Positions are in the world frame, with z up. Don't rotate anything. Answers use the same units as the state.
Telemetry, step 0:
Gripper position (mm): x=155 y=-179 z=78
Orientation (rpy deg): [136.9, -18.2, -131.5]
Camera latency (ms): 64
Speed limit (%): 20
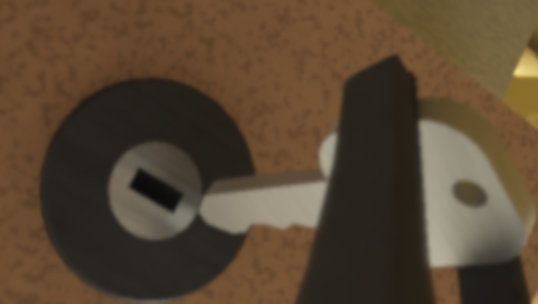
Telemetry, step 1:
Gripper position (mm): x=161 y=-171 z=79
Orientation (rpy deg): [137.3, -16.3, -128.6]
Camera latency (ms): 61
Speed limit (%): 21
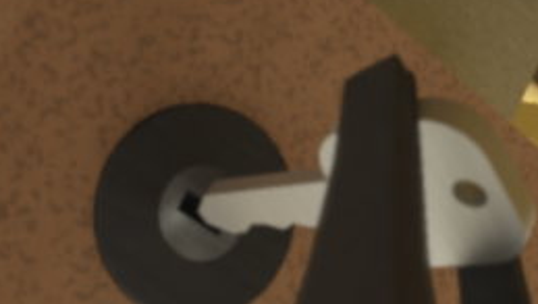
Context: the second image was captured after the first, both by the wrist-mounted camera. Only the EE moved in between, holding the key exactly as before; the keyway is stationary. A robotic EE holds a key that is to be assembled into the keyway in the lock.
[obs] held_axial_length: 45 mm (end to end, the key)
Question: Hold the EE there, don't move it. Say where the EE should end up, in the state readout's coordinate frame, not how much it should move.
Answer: x=161 y=-171 z=79
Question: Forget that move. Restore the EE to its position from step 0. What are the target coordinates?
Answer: x=155 y=-179 z=78
